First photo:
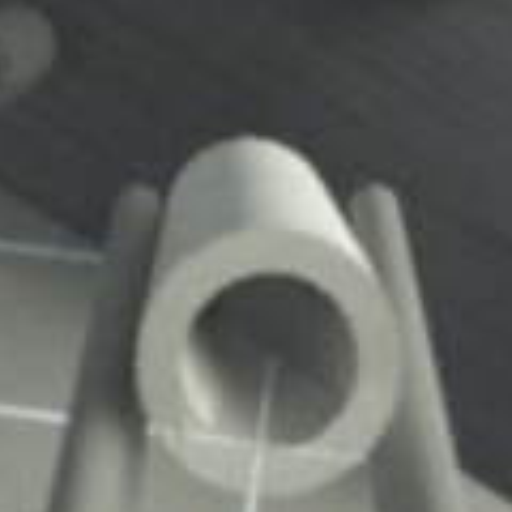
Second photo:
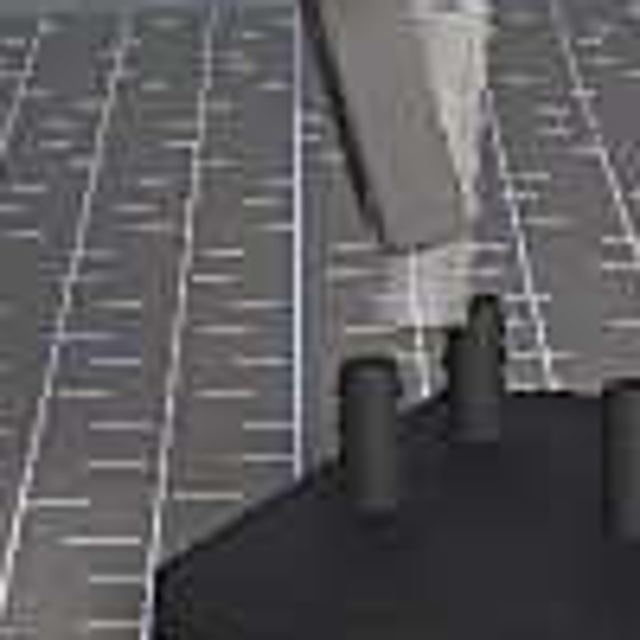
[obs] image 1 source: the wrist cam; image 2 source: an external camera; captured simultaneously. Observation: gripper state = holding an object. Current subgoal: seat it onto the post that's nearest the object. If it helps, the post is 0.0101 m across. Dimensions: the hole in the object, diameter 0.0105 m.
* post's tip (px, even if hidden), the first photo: (303, 278)
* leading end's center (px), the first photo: (247, 220)
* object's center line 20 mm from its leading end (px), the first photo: (254, 265)
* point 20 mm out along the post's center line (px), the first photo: (313, 353)
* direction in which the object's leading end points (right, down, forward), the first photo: [-0.04, 0.03, 1.00]
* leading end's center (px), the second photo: (412, 314)
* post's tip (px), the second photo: (368, 361)
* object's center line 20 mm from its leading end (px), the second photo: (422, 179)
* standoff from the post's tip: 5.1 mm
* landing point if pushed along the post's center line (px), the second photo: (413, 349)
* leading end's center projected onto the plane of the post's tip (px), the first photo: (247, 206)
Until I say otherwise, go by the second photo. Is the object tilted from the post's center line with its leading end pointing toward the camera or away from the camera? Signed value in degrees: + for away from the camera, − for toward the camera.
+1
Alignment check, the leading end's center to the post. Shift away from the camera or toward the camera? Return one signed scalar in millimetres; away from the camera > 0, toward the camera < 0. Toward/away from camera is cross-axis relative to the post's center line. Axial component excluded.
-6.7
